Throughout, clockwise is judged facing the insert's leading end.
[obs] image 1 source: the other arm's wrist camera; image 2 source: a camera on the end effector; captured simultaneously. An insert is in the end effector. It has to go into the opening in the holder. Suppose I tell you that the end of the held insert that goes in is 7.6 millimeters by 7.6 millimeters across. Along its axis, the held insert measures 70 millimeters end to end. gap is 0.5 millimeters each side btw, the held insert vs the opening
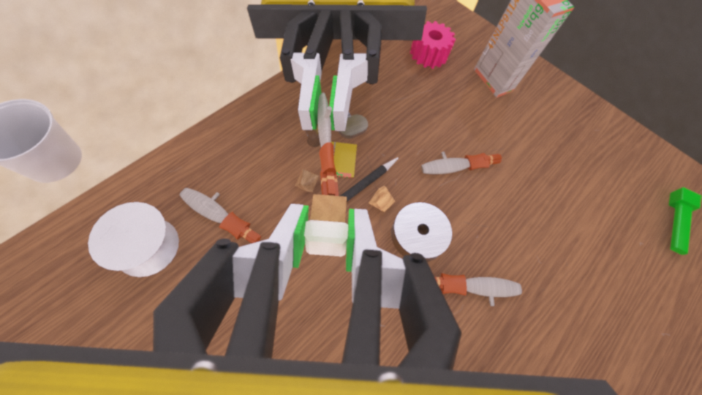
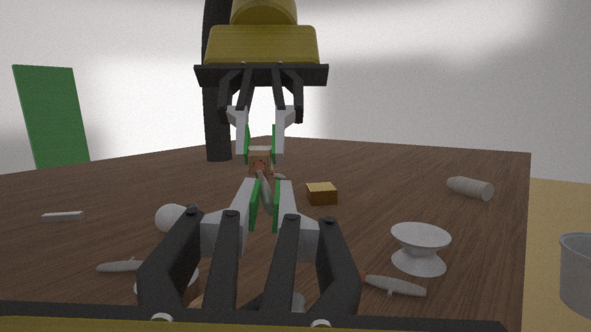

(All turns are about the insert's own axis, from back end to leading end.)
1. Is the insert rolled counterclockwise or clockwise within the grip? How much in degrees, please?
clockwise, 18°
